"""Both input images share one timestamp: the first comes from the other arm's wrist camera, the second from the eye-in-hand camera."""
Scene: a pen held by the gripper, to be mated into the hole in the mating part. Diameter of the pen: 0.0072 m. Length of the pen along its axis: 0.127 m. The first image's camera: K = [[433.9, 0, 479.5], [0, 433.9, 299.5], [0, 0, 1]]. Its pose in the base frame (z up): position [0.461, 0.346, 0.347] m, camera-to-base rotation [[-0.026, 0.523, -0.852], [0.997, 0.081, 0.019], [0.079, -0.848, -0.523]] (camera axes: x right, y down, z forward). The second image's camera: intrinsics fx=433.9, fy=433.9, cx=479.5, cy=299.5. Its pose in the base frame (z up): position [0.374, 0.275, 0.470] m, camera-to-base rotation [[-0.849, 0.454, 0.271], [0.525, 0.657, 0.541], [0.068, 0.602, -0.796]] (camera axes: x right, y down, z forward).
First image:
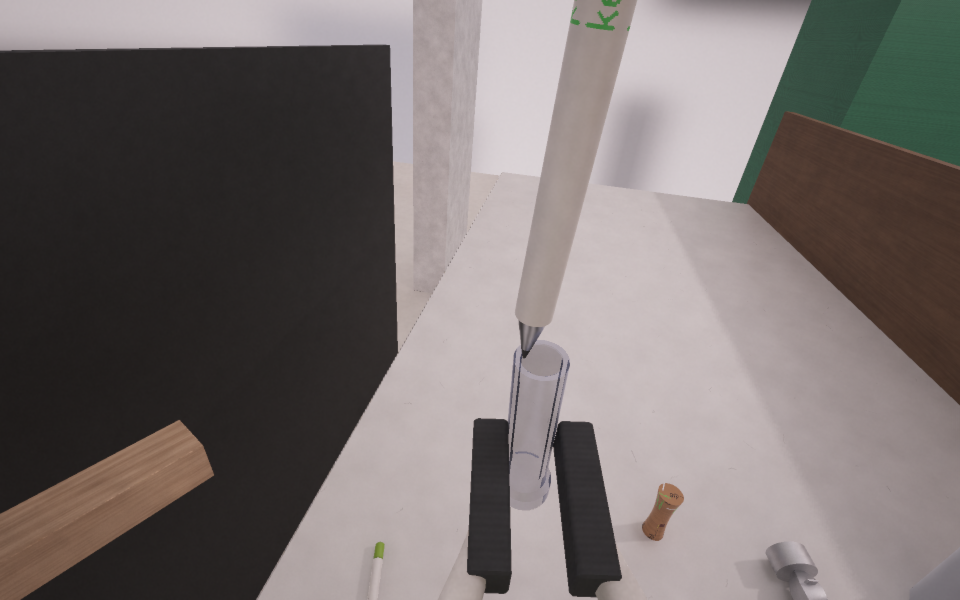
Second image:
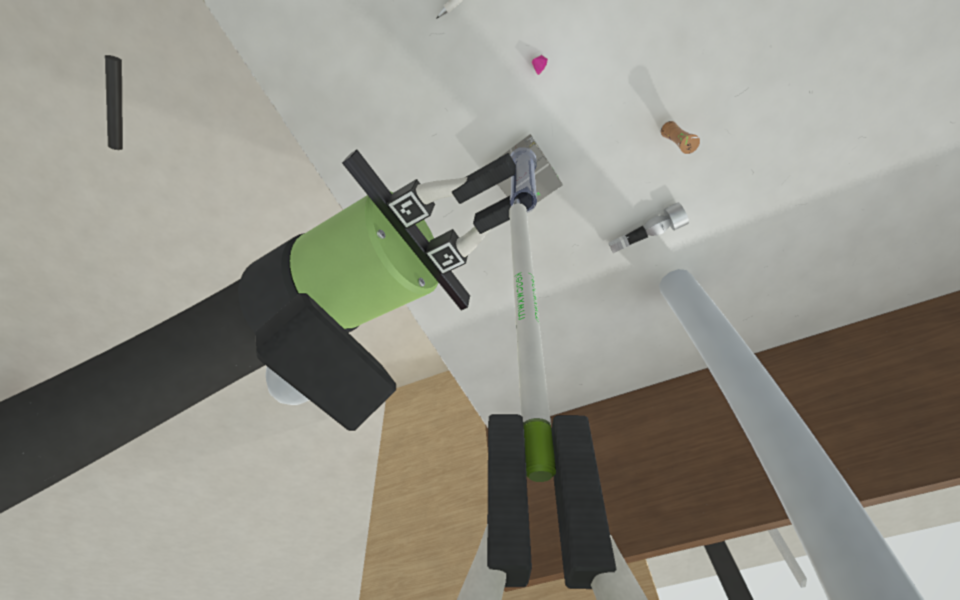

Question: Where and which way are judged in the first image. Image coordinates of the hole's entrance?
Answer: (541, 359)
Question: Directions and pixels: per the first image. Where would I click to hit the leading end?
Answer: (524, 357)
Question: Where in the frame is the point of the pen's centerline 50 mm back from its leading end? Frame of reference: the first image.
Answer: (583, 93)
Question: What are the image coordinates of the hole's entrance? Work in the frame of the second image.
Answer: (523, 201)
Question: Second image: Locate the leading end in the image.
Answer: (516, 197)
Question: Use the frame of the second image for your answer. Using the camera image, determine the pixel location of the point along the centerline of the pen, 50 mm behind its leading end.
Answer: (522, 266)
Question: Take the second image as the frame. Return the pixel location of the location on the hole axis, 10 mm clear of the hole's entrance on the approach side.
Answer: (524, 211)
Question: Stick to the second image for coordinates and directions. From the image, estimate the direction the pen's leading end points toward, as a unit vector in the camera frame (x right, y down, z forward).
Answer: [0.02, -0.66, 0.75]
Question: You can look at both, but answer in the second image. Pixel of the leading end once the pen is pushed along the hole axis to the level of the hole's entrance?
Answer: (516, 196)
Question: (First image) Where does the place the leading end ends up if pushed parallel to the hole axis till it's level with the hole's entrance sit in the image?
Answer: (523, 363)
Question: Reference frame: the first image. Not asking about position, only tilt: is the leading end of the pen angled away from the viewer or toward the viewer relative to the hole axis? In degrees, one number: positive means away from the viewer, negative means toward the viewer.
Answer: -1
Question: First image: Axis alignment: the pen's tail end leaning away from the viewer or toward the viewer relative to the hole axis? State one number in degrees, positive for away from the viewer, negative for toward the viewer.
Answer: +1
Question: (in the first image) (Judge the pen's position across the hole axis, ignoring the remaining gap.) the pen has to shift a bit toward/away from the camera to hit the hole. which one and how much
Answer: away, 2.0 mm
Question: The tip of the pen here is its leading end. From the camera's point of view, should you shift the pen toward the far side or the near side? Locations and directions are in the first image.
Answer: The far side
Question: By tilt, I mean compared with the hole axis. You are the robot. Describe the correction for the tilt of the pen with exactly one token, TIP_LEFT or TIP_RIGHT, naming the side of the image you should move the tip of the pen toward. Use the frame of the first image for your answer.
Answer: TIP_RIGHT
